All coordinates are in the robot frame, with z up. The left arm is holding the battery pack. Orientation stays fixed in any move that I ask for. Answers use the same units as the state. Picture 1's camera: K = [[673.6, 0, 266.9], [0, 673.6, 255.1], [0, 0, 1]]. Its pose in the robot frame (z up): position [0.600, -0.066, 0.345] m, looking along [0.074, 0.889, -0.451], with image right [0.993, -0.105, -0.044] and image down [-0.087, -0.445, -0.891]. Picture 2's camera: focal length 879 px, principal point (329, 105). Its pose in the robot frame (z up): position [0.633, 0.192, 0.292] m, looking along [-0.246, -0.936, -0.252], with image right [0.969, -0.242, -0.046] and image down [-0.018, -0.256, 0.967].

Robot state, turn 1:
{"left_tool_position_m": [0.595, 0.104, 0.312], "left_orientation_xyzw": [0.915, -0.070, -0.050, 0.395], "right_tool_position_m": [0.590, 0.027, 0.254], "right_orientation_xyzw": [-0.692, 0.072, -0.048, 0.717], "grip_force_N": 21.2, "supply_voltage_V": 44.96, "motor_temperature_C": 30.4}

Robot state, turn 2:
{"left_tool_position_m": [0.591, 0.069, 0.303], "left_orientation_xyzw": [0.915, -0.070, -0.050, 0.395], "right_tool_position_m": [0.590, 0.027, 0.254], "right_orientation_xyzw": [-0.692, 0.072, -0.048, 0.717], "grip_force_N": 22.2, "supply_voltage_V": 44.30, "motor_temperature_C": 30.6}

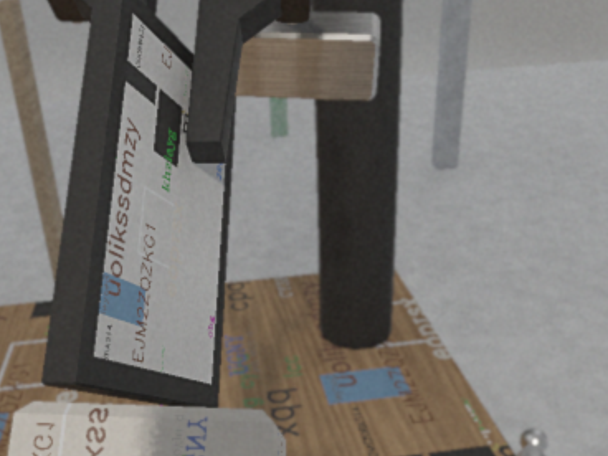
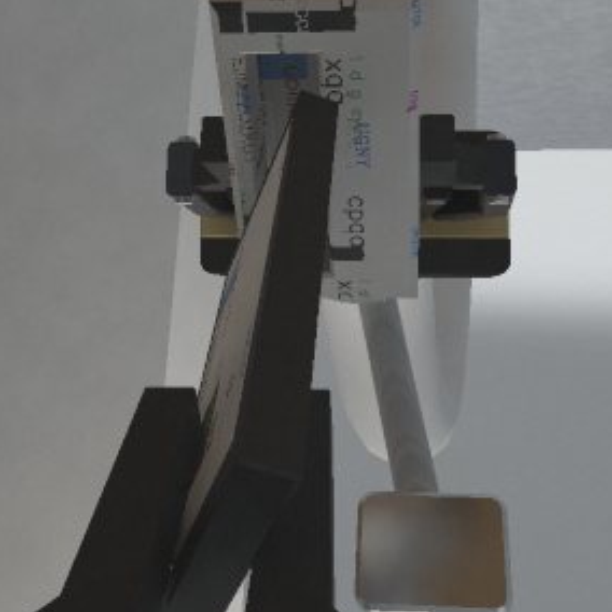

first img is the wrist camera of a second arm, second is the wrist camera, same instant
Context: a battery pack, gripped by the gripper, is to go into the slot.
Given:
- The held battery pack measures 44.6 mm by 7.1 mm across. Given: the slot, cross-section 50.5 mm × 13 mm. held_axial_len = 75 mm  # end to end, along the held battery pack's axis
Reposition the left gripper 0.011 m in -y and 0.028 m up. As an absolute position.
[0.591, 0.058, 0.331]
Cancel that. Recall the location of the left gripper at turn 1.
[0.595, 0.104, 0.312]
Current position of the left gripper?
[0.591, 0.069, 0.303]
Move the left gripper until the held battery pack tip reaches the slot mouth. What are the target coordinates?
[0.592, 0.067, 0.300]
